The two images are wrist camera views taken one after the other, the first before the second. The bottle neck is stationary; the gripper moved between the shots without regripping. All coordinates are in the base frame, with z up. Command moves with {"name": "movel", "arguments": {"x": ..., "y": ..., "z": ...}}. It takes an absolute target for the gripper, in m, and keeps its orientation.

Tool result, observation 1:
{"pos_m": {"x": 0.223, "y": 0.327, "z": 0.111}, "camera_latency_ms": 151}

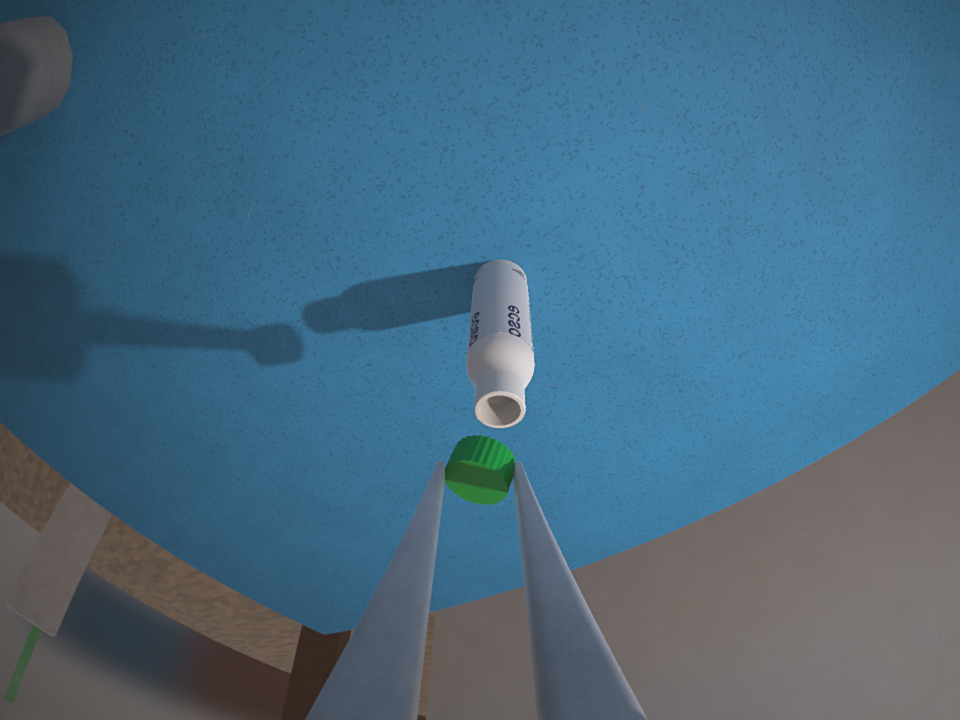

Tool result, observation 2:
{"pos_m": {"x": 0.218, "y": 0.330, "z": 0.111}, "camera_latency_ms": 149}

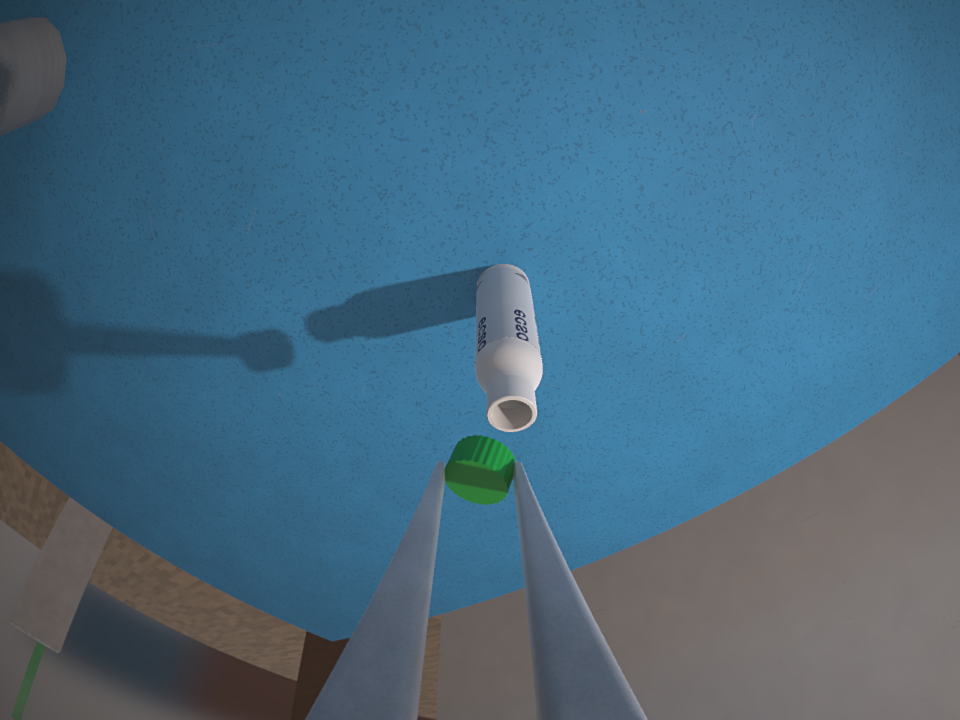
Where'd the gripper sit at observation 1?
{"x": 0.223, "y": 0.327, "z": 0.111}
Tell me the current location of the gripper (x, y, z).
{"x": 0.218, "y": 0.330, "z": 0.111}
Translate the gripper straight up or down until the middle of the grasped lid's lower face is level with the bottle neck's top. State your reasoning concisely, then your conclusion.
Now at {"x": 0.218, "y": 0.330, "z": 0.111}
Move by {"x": 0.000, "y": 0.000, "z": -0.013}
x: 0.218 + 0.000 = 0.218
y: 0.330 + 0.000 = 0.330
z: 0.111 - 0.013 = 0.098
=> {"name": "movel", "arguments": {"x": 0.218, "y": 0.330, "z": 0.098}}
